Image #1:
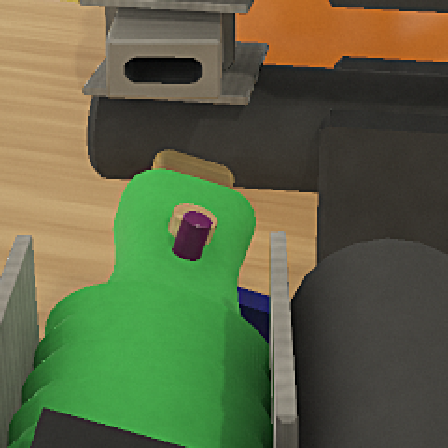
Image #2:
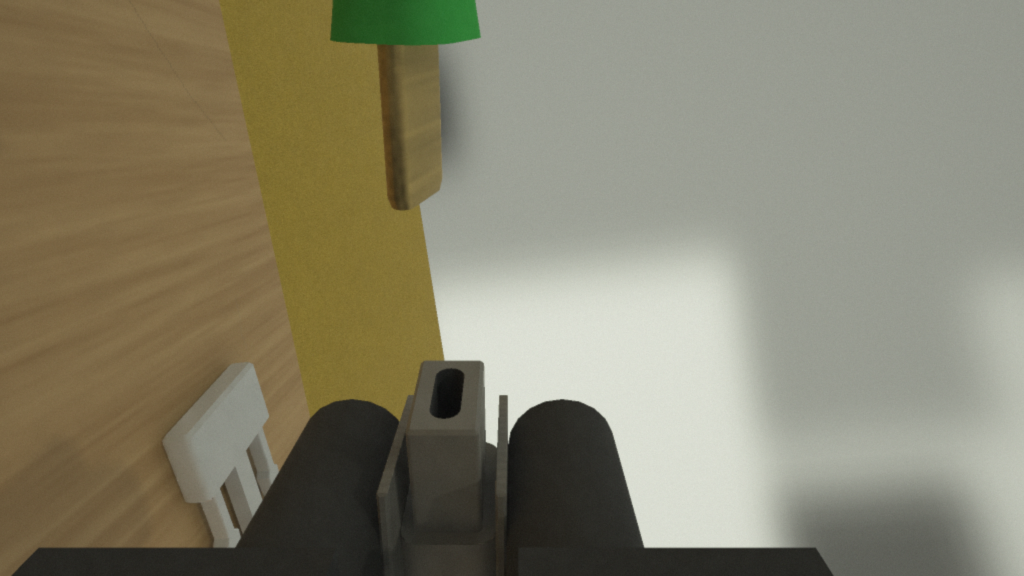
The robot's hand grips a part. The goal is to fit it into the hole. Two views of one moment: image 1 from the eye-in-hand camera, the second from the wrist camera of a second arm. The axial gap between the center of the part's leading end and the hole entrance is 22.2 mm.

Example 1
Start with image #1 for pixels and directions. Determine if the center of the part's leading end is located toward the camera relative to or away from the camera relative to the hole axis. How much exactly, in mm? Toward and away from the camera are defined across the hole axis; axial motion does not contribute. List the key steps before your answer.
Image #1: tip at (195, 166), hole at (163, 70)
Image #2: tip at (416, 197), hole at (447, 392)
Let g be the gap along the axis, d the offset away from image #1's camera, and s the offset to the right in image #1
s ≈ 4.5 mm
In image #1 it looks 8.2 mm out along the axis: 0.36 g + 0.93 d - 0.04 s = 8.2
In image #2 it looks 15.6 mm out along the axis: 0.81 g + 0.15 d - 0.57 s = 15.6
Solving: g = 22.4 mm, d = 0.4 mm
Final answer: away, 0.4 mm
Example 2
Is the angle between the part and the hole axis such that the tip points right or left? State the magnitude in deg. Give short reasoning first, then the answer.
Tip at (195, 166)
30 mm back along its center line: (163, 345)
If it were straight, that would be at (177, 351)
The difference has a component of 14.7 px left
At about 14.56 px/mm, that's 14.7 / 14.56 = 1.0 mm
Its rear end leans asin(1.0 / 30) = 2° that way, so its tip points right
Final answer: right, 2°
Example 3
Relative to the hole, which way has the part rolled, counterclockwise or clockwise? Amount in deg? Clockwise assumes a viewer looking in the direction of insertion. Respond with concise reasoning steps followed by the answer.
Across its tip, its midline runs from (160, 155) to (228, 176)
Matched to the hole, that would run from (159, 165) to (230, 166)
So it's rolled about 17° clockwise
Final answer: clockwise, 17°
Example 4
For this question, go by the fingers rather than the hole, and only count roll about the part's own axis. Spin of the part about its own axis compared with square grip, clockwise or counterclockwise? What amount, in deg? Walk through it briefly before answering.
Across its tip, its midline runs from (160, 155) to (228, 176)
Square in the fingers, that would run from (159, 166) to (230, 166)
So it's rolled about 18° clockwise
Final answer: clockwise, 18°
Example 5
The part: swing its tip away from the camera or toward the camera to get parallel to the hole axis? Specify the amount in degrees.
toward, 1°
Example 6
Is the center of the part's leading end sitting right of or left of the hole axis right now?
right
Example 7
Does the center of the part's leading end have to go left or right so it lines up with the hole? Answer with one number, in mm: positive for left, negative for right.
+4.5
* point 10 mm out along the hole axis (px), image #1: (156, 104)
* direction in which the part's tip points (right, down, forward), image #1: [0.00, -0.31, 0.95]
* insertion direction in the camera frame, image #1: [-0.03, -0.32, 0.95]
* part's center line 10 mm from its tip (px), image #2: (410, 67)
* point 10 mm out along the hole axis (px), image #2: (442, 305)
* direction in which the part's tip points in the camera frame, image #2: [-0.02, 0.91, 0.42]
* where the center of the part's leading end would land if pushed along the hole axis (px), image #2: (432, 419)
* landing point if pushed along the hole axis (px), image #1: (203, 80)
